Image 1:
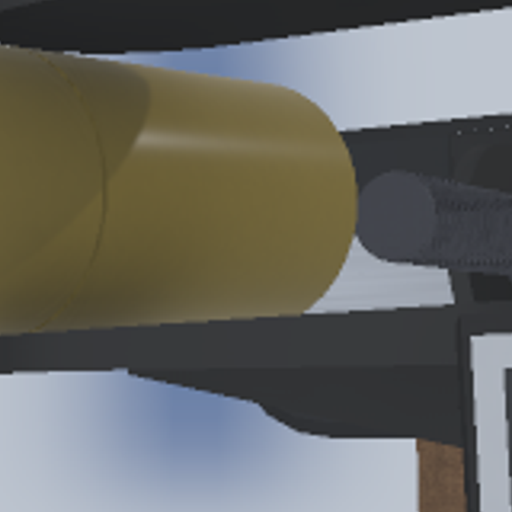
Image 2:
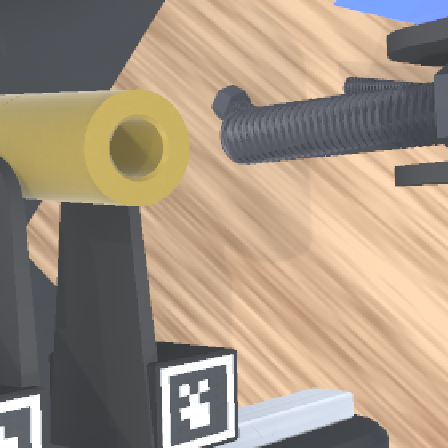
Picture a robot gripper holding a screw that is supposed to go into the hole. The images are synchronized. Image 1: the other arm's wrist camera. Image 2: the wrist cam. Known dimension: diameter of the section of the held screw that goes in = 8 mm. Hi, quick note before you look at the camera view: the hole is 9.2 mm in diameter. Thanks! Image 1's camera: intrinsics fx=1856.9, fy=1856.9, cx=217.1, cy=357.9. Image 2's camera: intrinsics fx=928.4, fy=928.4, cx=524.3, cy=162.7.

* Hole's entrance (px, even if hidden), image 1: (252, 205)
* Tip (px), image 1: (392, 216)
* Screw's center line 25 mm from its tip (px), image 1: (503, 234)
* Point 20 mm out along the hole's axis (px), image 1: (389, 212)
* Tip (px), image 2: (240, 137)
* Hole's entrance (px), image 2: (139, 147)
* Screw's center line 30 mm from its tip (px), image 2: (407, 116)
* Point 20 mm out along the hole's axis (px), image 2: (223, 149)
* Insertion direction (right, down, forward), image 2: [-0.83, -0.02, 0.55]
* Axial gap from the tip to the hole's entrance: 23.4 mm
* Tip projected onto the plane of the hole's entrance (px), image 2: (140, 137)
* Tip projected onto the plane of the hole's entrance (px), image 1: (234, 209)
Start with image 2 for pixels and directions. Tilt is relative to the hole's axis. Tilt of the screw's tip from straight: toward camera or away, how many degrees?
Toward, 2.3°
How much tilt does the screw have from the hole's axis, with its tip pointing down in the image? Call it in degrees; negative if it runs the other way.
5.1
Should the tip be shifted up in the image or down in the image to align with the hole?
Down
